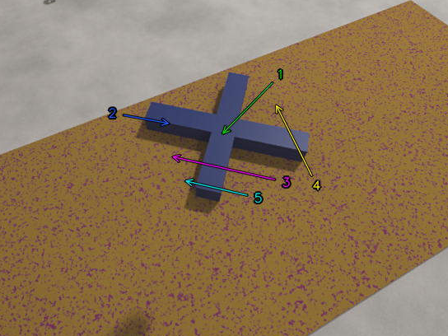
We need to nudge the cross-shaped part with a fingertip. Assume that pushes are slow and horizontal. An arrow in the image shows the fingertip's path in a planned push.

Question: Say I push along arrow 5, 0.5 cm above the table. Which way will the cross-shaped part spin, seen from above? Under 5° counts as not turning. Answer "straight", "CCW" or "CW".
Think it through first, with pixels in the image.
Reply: The push goes from (247, 195) to (186, 181).
In the image, it goes mostly left.
The center of mass is at (224, 130).
The push's line passes below the center of mass.
Pushing left, below the center of mass, turns it clockwise.
Answer: CW
